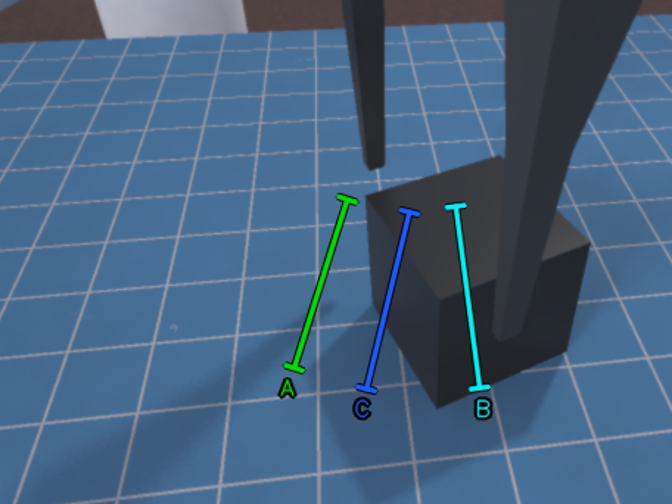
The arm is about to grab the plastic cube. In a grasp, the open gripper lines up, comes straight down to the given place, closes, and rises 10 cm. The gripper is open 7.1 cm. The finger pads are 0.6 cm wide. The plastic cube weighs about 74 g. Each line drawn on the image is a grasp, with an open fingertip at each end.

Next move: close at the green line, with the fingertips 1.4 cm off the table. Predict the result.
The fingers miss it, and close on air.
